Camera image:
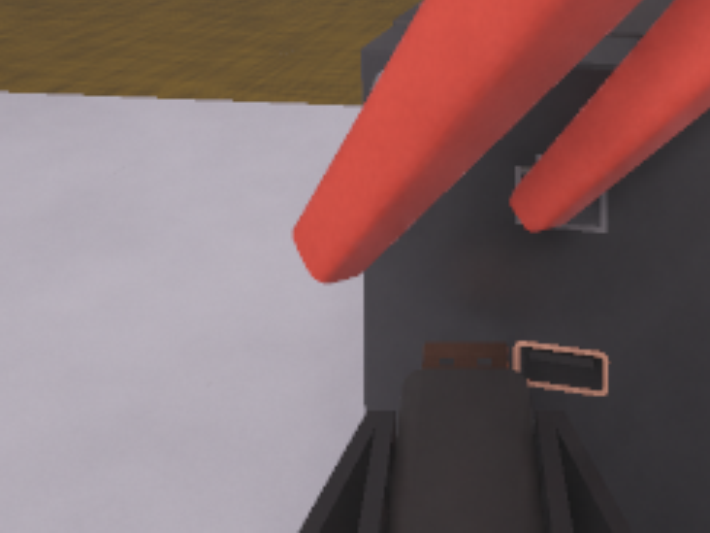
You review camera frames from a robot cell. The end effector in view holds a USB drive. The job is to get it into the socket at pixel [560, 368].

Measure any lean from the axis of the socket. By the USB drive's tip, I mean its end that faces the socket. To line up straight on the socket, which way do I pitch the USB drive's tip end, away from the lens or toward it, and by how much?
Toward the lens, 7°
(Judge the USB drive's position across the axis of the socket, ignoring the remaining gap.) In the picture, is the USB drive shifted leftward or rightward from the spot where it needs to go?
It's shifted leftward.
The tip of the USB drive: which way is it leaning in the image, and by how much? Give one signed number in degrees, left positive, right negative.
13°
